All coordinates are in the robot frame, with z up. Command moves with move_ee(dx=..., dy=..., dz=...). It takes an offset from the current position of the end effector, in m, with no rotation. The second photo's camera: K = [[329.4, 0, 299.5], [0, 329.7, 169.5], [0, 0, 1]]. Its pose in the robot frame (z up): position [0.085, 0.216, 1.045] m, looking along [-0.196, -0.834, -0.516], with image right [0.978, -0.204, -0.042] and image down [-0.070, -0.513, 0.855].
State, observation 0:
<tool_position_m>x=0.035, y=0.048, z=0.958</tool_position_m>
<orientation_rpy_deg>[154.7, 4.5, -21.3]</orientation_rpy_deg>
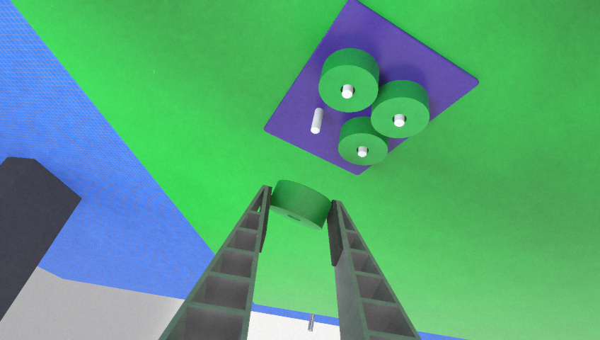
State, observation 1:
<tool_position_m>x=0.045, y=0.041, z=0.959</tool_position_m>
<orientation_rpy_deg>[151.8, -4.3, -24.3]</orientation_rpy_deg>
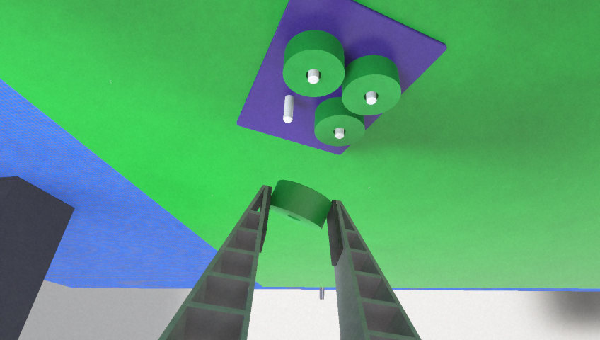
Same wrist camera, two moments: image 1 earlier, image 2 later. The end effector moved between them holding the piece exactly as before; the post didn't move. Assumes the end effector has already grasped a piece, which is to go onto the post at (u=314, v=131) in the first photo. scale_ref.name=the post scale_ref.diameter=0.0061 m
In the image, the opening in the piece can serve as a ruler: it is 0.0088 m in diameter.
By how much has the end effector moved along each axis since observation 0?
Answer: x=0.010, y=-0.007, z=0.001
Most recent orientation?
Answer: [151.8, -4.3, -24.3]
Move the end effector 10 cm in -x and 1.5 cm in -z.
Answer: move_ee(dx=-0.100, dy=0.000, dz=-0.015)
